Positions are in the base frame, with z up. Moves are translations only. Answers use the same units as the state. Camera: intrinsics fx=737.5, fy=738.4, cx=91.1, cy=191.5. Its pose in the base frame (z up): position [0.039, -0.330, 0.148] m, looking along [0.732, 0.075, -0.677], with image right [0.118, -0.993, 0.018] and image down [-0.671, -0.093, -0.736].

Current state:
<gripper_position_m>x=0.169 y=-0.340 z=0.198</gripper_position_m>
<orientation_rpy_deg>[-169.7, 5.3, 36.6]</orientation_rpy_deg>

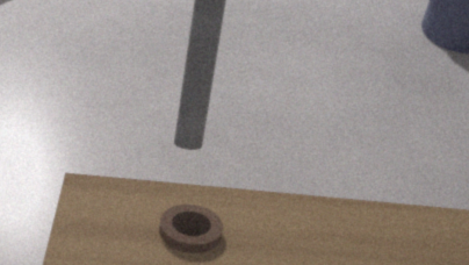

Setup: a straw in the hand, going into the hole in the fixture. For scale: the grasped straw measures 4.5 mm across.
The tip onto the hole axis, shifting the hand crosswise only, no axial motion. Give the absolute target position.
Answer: x=0.171 y=-0.342 z=0.198
